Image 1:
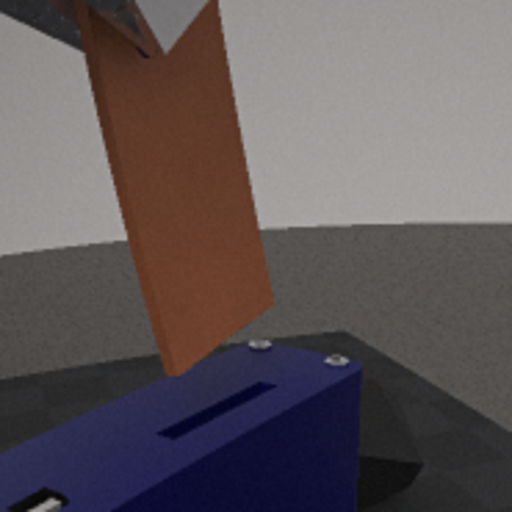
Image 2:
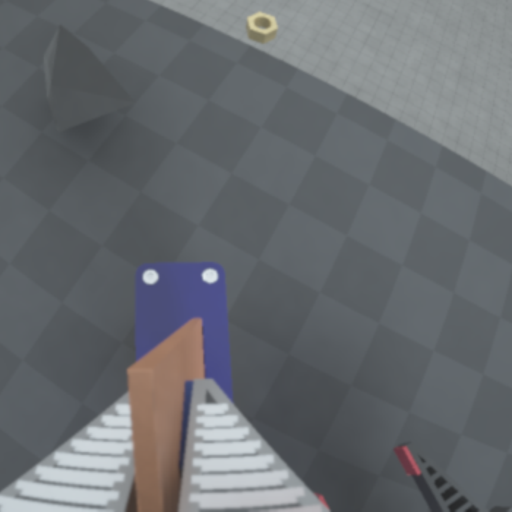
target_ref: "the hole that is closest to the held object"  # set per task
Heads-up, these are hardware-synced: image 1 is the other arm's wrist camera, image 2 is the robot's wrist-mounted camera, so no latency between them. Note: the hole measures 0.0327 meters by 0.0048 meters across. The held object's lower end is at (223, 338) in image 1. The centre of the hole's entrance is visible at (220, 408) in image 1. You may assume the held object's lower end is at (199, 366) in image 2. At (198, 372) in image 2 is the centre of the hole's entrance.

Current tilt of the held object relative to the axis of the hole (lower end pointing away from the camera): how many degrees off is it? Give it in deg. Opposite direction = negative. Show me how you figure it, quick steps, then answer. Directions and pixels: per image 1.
If it were straight, the held object would be seen about 73° from end-on
It's seen about 68° from end-on
Its rear end leans 73 - 68 = 5° towards the camera, so its lower end points away from the camera
Final answer: 5
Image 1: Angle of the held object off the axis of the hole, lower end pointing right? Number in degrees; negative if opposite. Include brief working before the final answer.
Lower end at (223, 338)
50 mm back along its center line: (165, 76)
If it were straight, that would be at (229, 68)
The difference has a component of 62.9 px left
At about 5.83 px/mm, that's 62.9 / 5.83 = 10.8 mm
Its rear end leans asin(10.8 / 50) = 12° that way, so its lower end points right
Final answer: 12
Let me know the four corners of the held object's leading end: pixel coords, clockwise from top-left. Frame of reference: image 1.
(166, 376), (263, 304), (275, 304), (178, 377)
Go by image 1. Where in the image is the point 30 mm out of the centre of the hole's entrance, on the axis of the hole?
(218, 254)
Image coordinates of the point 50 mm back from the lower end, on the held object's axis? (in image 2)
(185, 403)
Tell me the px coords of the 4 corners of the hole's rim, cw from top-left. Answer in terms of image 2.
(189, 326), (203, 326), (207, 418), (193, 419)
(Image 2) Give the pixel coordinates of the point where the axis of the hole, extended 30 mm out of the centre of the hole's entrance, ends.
(201, 368)
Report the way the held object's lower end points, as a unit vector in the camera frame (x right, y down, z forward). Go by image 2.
[0.01, 0.28, 0.96]
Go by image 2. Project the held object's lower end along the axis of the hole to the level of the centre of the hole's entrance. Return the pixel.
(197, 368)
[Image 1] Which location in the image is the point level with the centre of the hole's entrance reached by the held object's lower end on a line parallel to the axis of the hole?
(225, 405)
